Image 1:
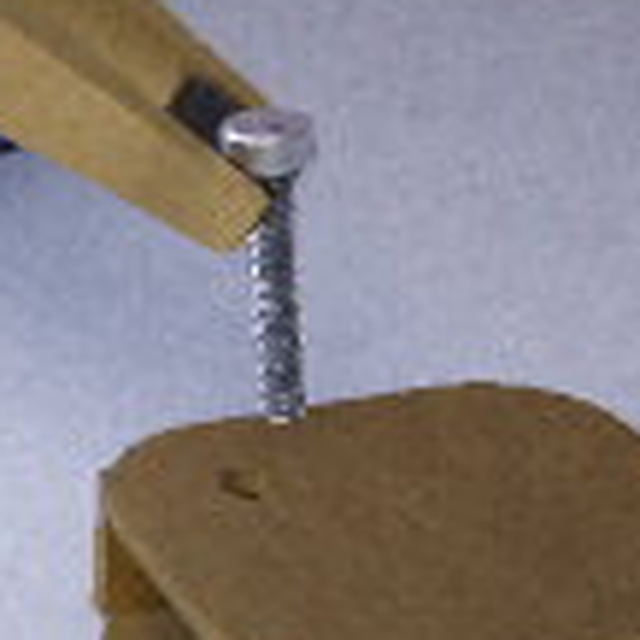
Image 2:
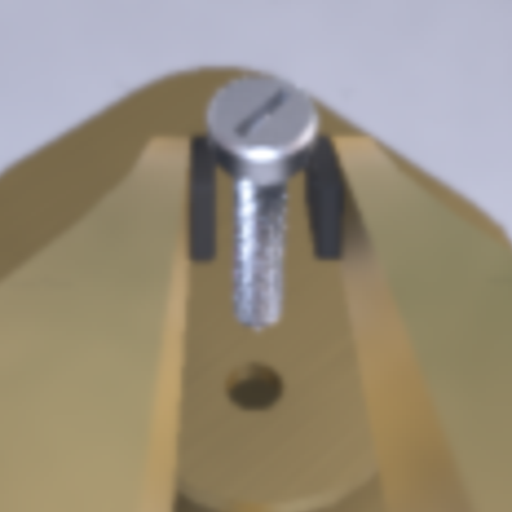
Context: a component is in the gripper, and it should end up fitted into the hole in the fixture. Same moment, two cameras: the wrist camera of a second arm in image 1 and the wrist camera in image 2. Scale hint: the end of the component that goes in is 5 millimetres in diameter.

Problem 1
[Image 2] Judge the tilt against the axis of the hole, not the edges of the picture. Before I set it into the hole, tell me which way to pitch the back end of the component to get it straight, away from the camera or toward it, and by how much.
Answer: Away from the camera by 7°

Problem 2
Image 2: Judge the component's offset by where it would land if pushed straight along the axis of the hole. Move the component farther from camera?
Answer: No
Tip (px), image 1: (281, 412)
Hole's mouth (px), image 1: (246, 482)
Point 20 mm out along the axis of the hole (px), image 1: (257, 308)
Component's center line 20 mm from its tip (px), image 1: (272, 229)
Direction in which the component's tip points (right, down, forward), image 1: [0.08, 0.96, 0.28]
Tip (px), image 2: (257, 309)
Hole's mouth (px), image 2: (254, 386)
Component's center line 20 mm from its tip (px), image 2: (260, 193)
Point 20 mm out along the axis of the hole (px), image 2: (257, 264)
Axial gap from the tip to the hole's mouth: 9.0 mm
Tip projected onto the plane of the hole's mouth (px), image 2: (255, 361)
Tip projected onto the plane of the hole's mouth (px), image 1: (276, 490)

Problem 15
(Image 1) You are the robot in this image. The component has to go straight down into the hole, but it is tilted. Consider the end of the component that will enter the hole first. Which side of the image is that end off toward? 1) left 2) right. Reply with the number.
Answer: 2

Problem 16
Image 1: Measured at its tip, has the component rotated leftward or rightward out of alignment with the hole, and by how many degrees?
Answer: Rightward, 6°

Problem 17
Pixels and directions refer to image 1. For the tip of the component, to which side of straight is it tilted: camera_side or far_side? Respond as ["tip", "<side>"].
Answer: ["tip", "camera_side"]

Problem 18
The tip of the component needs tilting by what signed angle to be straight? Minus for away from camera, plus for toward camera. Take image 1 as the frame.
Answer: -2°
